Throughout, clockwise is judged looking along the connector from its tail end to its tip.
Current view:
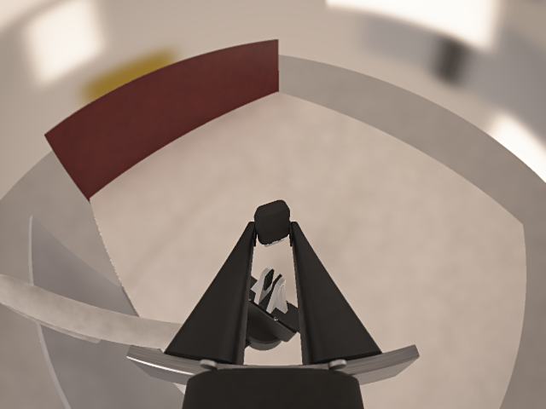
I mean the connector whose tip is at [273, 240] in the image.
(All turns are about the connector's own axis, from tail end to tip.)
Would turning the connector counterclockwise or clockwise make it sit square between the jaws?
clockwise

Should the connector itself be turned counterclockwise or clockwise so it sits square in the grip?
clockwise
